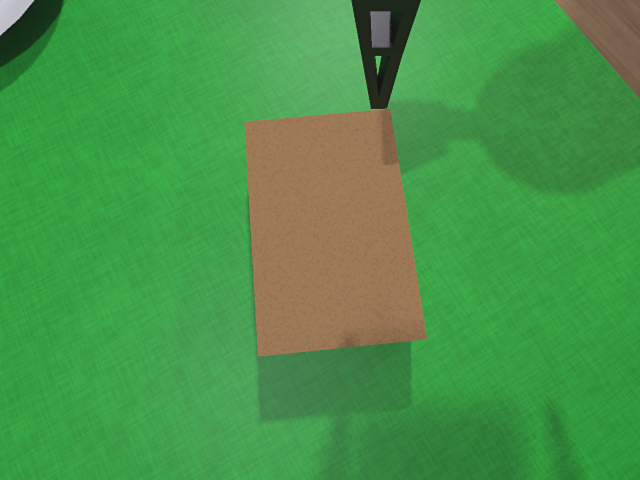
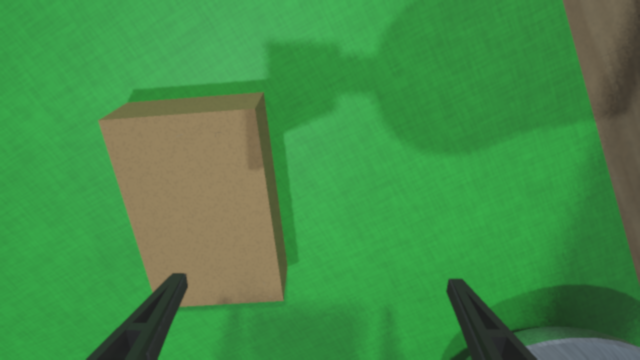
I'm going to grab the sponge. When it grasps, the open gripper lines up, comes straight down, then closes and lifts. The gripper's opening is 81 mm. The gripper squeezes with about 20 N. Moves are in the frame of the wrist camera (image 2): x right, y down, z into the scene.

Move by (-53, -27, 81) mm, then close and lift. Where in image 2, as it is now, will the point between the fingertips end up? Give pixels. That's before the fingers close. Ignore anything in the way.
(214, 189)

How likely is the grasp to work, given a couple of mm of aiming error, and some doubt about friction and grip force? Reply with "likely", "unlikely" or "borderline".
likely

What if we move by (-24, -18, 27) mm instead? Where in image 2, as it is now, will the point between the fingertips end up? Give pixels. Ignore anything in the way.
(254, 216)

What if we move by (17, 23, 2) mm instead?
(370, 353)
